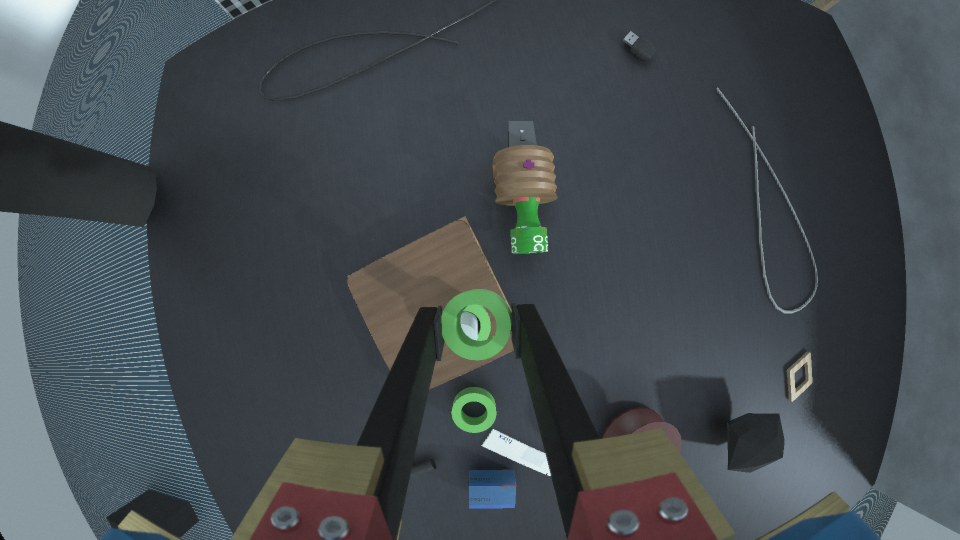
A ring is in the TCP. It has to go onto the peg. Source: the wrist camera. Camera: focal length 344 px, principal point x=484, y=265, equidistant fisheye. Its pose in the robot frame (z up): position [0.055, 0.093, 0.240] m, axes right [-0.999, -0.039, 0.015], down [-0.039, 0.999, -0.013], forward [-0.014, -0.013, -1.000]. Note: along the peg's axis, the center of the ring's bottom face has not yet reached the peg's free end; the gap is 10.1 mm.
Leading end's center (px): x=479, y=321
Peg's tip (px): x=462, y=338
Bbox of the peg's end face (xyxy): [448, 324, 477, 352]
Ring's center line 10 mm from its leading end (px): x=476, y=324
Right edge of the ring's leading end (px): x=512, y=322
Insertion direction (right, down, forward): [-0.01, 0.01, 1.00]
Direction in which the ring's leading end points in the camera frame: [0.13, 0.02, 0.99]
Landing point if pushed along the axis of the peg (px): x=479, y=318
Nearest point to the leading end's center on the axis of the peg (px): x=461, y=342
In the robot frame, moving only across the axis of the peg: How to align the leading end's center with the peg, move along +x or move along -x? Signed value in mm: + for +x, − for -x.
7.8
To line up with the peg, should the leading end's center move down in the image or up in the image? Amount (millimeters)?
Down, 9.7 mm
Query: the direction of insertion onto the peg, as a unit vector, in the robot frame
[0.00, 0.00, -1.00]
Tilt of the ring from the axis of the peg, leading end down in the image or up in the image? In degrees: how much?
0°
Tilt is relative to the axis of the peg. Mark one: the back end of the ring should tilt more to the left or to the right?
right
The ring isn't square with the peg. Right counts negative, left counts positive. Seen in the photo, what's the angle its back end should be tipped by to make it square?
-9°
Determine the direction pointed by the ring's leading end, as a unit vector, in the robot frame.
[-0.15, 0.00, -0.99]
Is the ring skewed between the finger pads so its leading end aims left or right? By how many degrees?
Right, 9°
